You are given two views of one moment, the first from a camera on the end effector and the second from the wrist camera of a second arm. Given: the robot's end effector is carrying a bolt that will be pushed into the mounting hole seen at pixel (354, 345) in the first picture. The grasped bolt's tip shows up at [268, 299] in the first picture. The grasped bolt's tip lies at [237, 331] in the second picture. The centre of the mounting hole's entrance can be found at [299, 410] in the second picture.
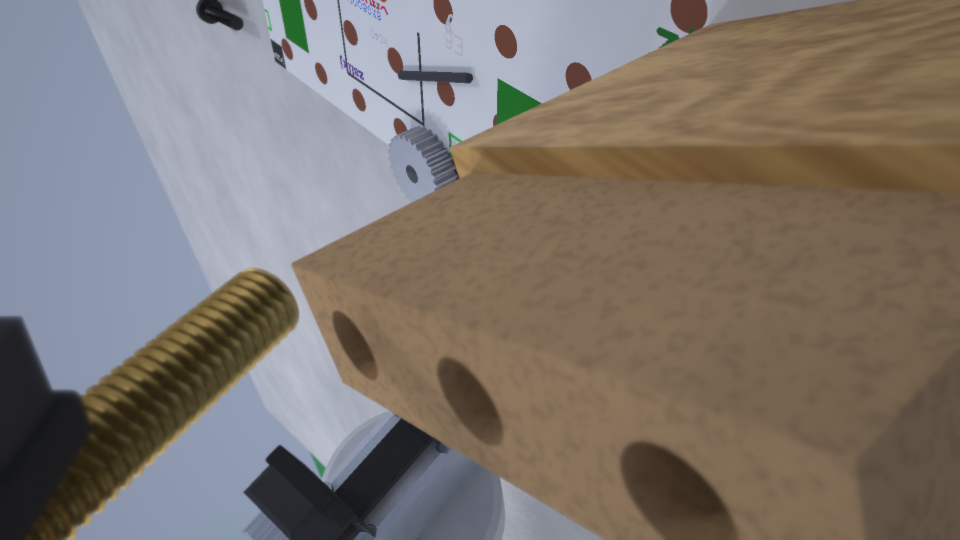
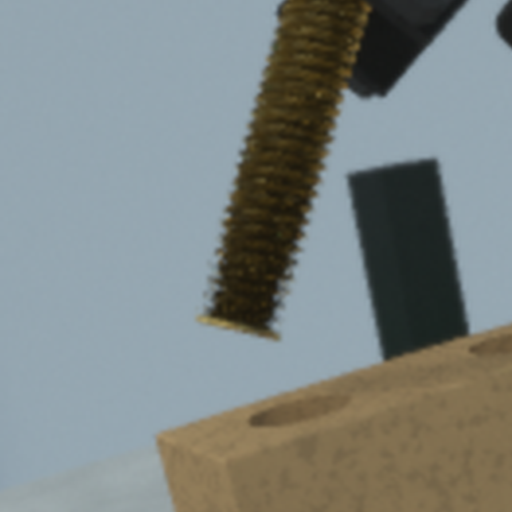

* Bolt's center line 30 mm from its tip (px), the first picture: [113, 432]
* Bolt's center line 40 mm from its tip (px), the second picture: [316, 43]
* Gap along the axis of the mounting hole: 9.5 mm
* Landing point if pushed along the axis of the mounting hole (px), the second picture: [253, 400]
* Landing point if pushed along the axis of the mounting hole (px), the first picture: [322, 271]
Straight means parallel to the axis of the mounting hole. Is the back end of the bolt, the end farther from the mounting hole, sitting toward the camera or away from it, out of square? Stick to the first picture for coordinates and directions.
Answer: Toward the camera
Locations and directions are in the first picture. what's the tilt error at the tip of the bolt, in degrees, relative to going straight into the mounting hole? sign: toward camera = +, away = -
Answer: -25°
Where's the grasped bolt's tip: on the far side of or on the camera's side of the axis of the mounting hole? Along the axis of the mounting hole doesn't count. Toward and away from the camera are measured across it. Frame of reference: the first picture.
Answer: Camera's side
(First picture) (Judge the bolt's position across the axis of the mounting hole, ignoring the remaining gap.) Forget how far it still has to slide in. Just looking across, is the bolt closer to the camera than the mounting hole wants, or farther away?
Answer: closer
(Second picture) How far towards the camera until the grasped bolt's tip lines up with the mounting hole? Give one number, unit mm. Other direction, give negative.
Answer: 12.6
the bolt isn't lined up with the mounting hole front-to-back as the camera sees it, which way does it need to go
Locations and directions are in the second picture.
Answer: forward, toward the camera
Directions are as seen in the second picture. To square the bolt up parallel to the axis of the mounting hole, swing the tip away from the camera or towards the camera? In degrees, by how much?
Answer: Away, 8°
